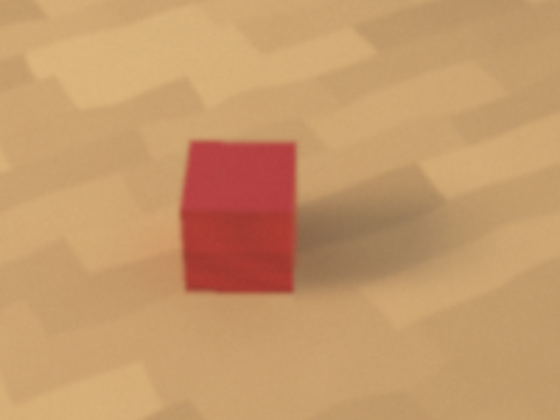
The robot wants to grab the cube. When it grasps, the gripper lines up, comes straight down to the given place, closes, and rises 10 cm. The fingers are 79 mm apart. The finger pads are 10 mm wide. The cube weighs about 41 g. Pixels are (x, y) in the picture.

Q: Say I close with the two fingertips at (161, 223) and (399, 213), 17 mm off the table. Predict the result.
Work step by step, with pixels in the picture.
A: Way in: clear.
The fingers overlap it by 19 mm from their tips.
Width at the pads: 35 mm
Once gripped, the pads press on it head-on.
Weight: about 41 g
Center of mass: (241, 216), 0 mm horizontally from the middle of where it's gripped
The pads can hold that.
Answer: It's held firmly, and lifts cleanly.
